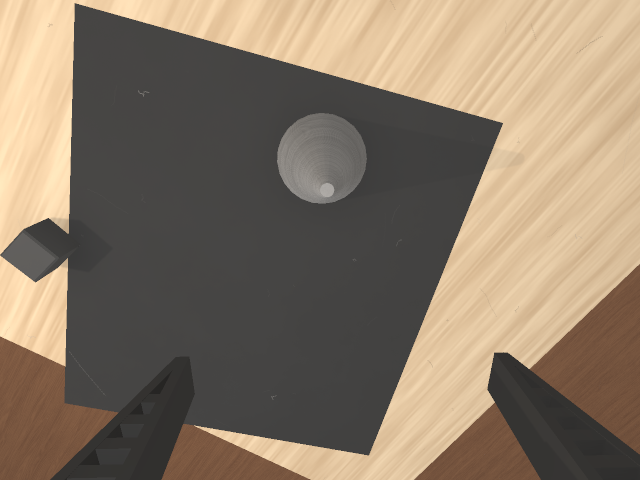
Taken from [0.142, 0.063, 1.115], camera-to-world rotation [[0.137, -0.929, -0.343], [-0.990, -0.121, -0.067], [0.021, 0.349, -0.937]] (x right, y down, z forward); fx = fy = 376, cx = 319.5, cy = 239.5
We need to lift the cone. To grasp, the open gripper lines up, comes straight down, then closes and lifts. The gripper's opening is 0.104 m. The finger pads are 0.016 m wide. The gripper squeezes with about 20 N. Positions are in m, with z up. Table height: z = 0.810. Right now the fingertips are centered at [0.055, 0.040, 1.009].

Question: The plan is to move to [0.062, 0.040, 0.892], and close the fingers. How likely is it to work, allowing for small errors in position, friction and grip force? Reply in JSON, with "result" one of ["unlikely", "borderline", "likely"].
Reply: {"result": "unlikely"}
